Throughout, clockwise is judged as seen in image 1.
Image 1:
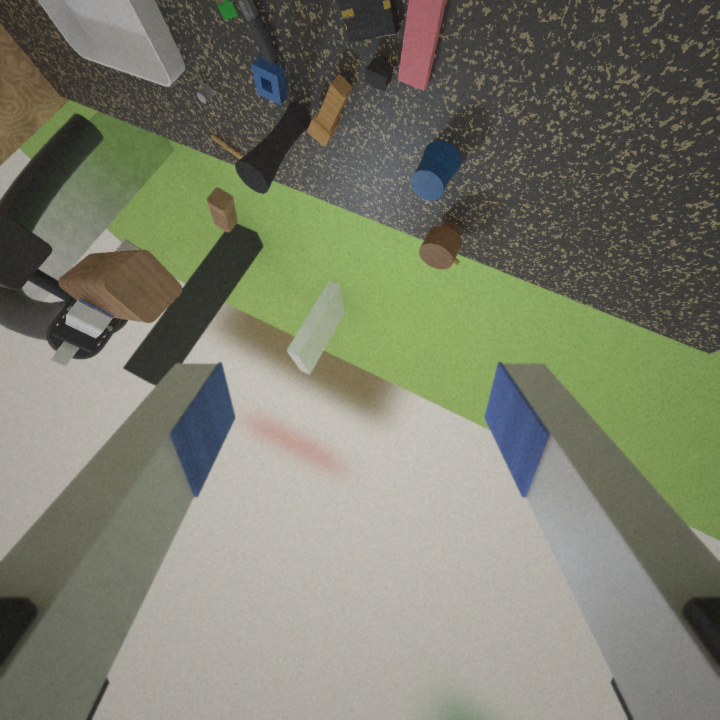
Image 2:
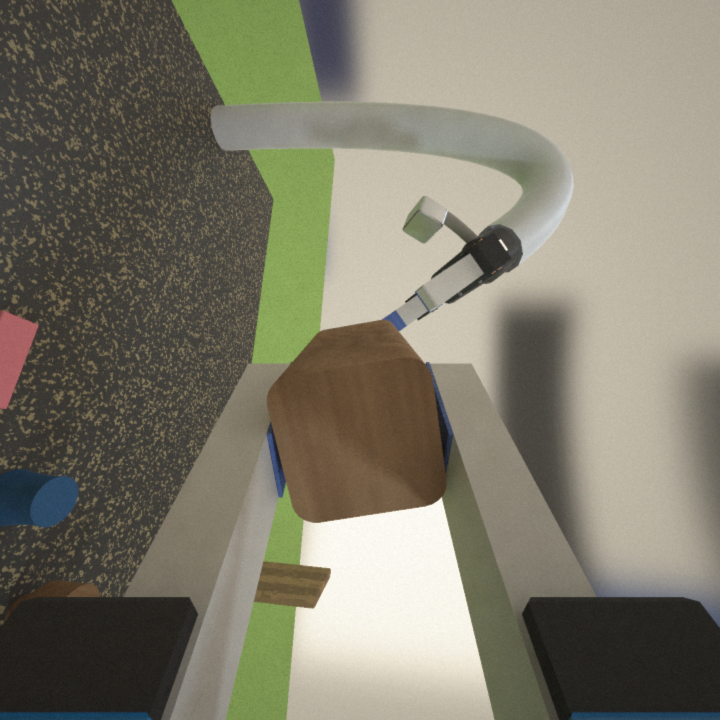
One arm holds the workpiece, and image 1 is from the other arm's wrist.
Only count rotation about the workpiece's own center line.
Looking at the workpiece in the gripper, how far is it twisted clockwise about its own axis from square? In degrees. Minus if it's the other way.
10
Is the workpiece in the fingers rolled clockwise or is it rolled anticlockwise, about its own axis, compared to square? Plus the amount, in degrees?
Clockwise, 10 deg
